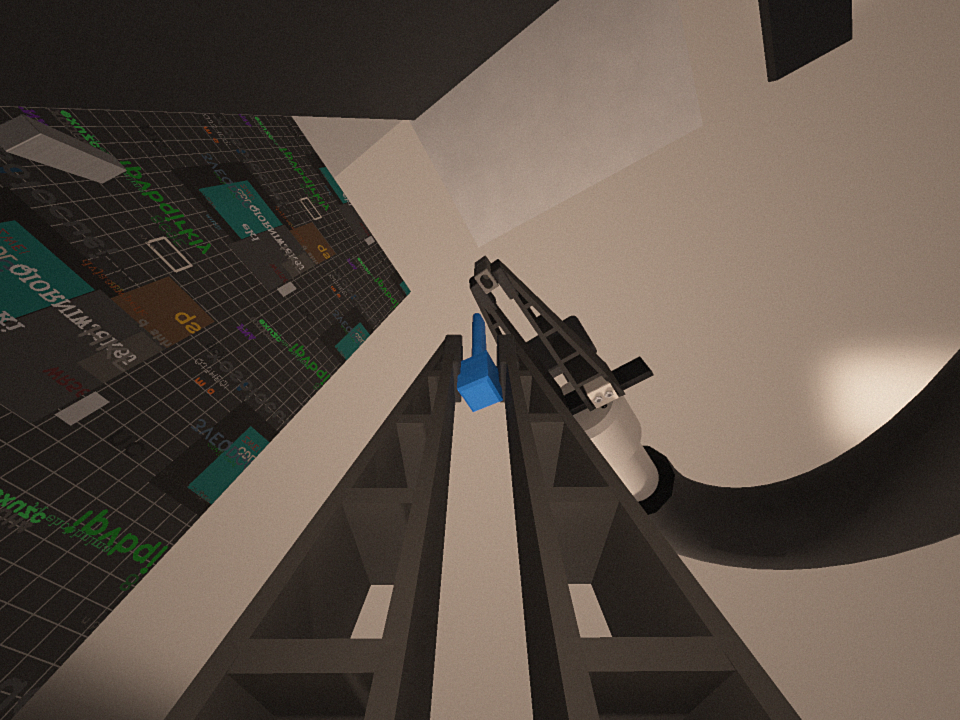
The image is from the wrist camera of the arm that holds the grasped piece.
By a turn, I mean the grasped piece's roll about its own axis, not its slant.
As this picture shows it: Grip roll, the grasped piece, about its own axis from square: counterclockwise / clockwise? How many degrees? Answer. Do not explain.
counterclockwise, 27°
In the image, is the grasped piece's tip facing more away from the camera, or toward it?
away
